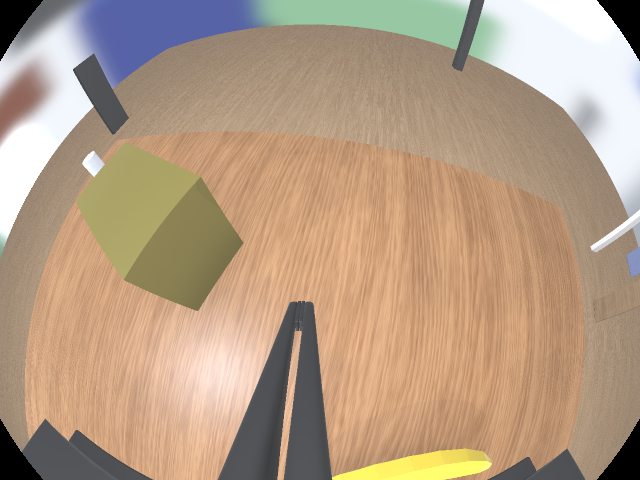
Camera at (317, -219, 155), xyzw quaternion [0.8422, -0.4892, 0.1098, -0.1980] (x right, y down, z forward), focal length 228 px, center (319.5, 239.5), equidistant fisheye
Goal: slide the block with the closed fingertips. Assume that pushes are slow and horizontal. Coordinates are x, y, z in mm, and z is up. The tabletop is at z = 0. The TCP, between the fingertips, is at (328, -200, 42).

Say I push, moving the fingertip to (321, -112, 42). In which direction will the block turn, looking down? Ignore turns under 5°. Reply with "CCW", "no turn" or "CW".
no turn
